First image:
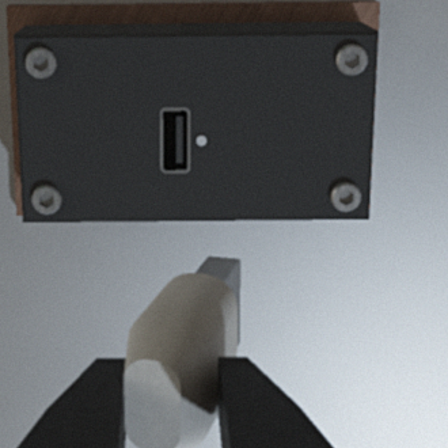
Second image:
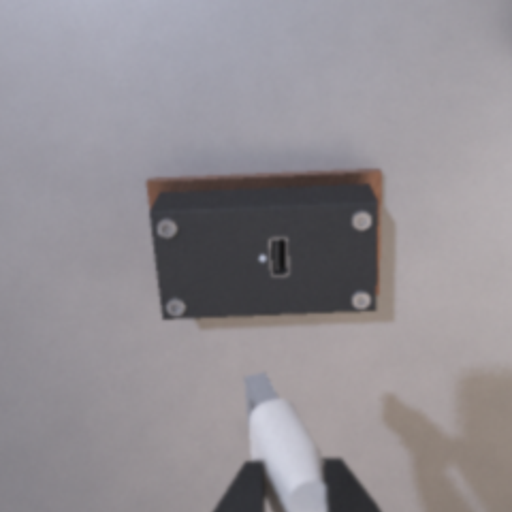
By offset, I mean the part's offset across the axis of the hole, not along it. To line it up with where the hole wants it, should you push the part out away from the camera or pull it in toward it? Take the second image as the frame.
Push out
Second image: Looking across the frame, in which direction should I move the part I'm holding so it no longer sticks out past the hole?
To the right.
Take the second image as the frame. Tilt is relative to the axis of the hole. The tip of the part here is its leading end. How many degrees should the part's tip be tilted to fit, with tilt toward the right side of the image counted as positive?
17°
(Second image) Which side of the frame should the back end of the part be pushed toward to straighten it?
Left
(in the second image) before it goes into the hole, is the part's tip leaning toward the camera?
no
